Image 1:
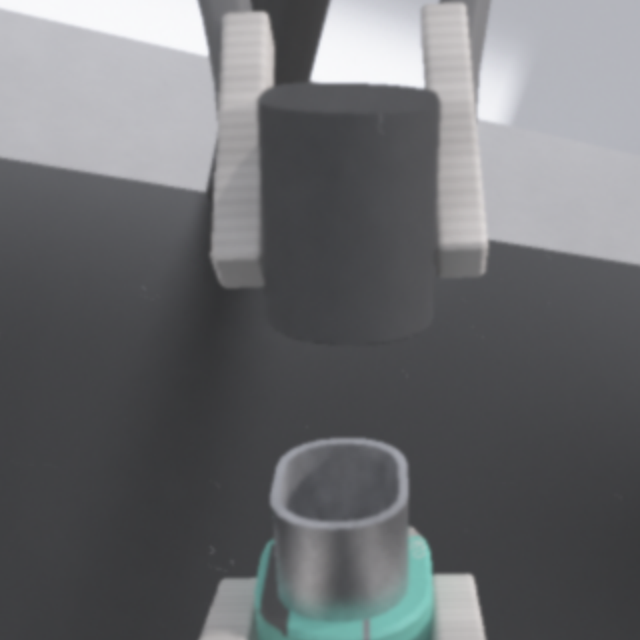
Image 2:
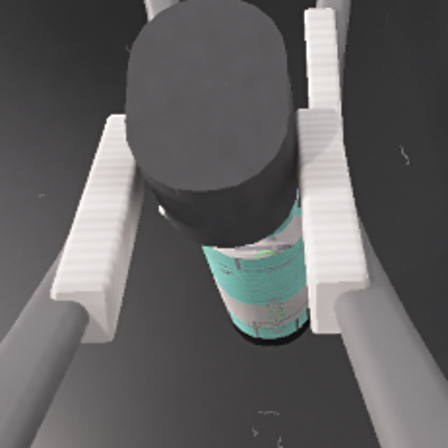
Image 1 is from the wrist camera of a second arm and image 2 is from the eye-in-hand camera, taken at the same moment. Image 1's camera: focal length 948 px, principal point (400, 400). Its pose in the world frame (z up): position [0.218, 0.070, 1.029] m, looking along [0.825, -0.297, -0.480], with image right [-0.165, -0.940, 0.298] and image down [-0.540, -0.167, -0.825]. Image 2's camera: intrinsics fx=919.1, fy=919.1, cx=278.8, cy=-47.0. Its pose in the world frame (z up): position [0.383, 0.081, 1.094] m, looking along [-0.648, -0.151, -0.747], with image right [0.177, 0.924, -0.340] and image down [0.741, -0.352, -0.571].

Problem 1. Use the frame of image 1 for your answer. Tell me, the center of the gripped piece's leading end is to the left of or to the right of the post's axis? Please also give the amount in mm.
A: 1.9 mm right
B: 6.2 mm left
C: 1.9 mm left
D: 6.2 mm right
A
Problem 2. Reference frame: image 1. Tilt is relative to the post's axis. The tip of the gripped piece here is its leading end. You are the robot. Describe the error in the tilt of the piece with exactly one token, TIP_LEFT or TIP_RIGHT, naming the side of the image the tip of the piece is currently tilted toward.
TIP_LEFT
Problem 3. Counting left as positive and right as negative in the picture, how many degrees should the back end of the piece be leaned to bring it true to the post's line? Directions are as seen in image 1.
2°
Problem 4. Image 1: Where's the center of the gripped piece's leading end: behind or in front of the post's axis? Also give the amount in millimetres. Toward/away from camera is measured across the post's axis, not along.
7.8 mm behind
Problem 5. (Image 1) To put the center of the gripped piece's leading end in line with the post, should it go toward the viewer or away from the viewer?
Toward
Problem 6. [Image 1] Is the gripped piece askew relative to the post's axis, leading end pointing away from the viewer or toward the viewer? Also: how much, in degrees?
0°
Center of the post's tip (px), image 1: (340, 479)
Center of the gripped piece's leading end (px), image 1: (350, 307)
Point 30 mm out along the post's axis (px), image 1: (330, 236)
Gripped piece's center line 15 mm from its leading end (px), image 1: (350, 182)
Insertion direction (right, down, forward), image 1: [0.01, 0.91, 0.42]
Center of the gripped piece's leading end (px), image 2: (229, 159)
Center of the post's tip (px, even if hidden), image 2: (247, 152)
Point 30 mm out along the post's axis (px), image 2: (233, 75)
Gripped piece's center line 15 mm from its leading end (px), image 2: (216, 118)
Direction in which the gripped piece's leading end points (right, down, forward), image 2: [0.07, 0.54, 0.84]
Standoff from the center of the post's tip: 19.2 mm
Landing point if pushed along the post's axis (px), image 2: (238, 200)
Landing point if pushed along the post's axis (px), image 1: (355, 448)
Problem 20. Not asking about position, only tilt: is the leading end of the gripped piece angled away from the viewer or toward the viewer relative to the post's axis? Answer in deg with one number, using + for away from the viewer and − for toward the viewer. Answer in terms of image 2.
-1
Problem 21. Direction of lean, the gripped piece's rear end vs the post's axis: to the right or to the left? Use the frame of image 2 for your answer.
Left
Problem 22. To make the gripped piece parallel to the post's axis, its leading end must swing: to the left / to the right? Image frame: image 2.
Left
